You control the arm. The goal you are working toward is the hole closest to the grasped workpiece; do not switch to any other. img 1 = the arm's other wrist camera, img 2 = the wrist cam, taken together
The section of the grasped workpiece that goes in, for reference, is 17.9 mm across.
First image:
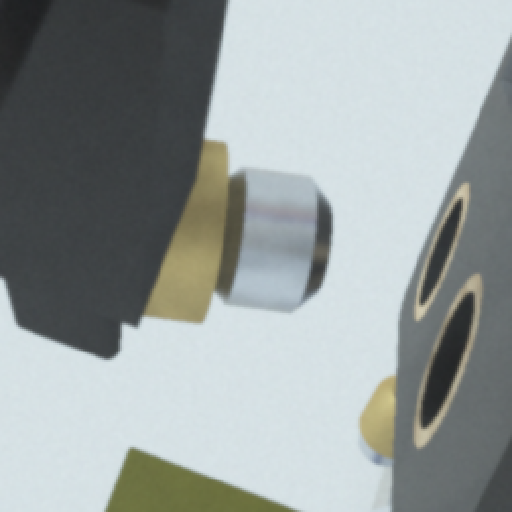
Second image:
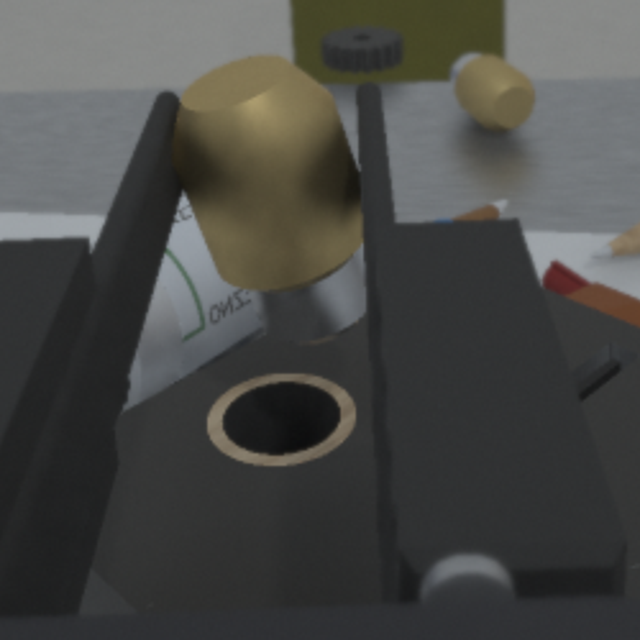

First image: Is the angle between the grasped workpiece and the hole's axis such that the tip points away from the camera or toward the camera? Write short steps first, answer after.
If it were straight, the grasped workpiece would be seen about 88° from end-on
It's seen about 77° from end-on
Its tail end leans 88 - 77 = 11° toward the camera, so its tip points away from the camera
=> Away
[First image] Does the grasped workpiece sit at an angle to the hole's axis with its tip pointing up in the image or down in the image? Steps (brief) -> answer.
Tip at [319, 247]
10 mm back along its center line: [242, 237]
If it were straight, that would be at [245, 222]
The difference has a component of 15.5 px down in the image
At about 7.74 px/mm, that's 15.5 / 7.74 = 2.0 mm
Its tail end leans asin(2.0 / 10) = 12° that way, so its tip points up in the image
=> Up
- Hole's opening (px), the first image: [446, 360]
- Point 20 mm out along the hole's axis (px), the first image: [294, 306]
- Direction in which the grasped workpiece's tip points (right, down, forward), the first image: [0.99, 0.13, 0.02]
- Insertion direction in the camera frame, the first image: [0.93, 0.33, -0.15]
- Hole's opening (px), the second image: [281, 416]
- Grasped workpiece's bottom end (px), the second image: [323, 315]
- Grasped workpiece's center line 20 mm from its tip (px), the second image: [280, 202]
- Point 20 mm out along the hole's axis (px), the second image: [273, 303]
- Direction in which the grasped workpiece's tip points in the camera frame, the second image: [0.30, 0.88, 0.37]
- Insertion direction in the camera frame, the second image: [0.05, 0.95, 0.31]
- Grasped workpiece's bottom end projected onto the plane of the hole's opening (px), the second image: [330, 428]
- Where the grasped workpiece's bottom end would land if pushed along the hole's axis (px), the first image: [469, 298]
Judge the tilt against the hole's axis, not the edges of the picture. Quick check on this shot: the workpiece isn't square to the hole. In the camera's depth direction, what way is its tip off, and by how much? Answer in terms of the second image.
Away from the camera, 4°
